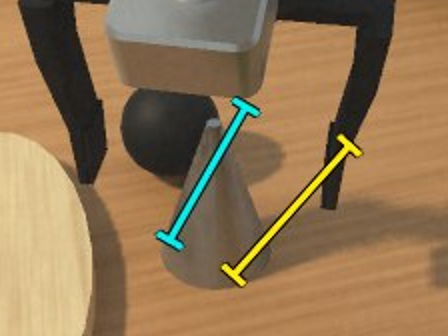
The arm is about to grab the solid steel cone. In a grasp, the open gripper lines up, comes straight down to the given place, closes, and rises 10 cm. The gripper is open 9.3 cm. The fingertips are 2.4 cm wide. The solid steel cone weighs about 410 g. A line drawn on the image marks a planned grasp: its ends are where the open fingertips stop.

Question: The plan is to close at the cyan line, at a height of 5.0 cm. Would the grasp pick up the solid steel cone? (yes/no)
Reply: yes
